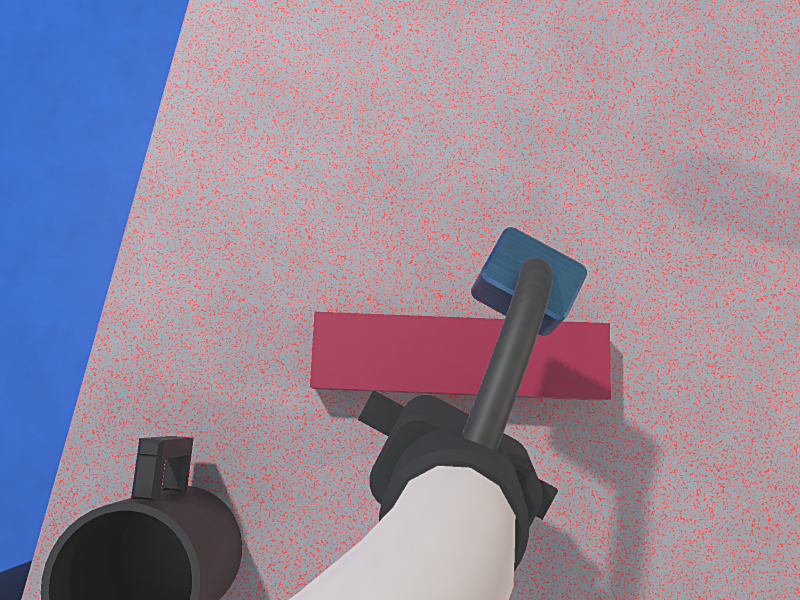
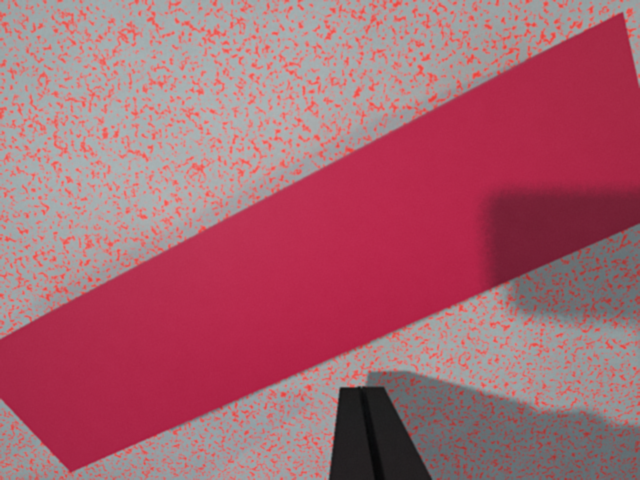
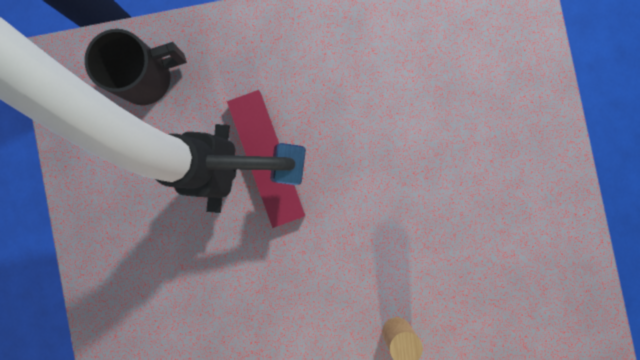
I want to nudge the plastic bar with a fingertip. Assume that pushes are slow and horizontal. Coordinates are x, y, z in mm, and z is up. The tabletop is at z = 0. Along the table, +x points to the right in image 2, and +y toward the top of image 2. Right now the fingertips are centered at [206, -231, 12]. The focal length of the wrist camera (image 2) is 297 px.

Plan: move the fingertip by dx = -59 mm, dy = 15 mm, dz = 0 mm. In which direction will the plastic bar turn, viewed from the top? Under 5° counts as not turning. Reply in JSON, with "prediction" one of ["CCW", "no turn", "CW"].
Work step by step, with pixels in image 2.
The push goes from [360, 394] to [157, 351].
In image 2, it goes mostly left.
The center of mass is at [292, 273].
The push's line passes below the center of mass.
Pushing left, below the center of mass, turns it clockwise.
Answer: {"prediction": "CW"}
